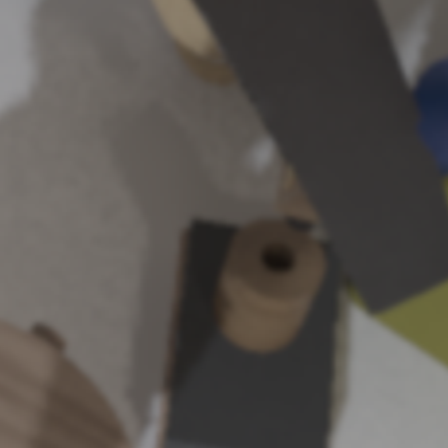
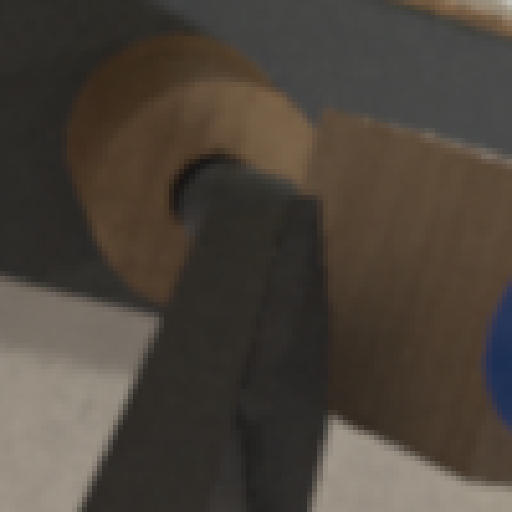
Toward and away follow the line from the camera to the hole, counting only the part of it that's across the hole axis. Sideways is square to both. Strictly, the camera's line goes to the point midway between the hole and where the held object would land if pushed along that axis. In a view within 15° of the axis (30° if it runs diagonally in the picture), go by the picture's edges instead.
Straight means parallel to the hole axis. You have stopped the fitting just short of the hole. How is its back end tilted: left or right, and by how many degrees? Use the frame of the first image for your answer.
Right, 11°
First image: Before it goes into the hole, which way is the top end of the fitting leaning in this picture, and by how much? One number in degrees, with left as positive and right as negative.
-11°
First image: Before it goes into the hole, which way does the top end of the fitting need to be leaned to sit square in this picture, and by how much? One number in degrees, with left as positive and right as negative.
11°
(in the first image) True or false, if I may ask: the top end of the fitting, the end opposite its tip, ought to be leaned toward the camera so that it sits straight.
False
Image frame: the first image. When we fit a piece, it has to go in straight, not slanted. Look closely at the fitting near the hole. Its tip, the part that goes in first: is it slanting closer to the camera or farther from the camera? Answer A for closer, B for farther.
B
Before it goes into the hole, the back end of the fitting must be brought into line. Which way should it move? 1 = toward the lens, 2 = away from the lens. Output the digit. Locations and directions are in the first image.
2
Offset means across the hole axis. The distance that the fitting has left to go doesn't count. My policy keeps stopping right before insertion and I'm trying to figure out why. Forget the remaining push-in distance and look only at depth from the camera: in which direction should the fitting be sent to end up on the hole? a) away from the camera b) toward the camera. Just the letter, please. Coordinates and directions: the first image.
b
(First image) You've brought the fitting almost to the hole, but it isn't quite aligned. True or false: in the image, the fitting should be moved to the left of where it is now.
True
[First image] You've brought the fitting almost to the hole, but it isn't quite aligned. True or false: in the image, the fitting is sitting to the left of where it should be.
False
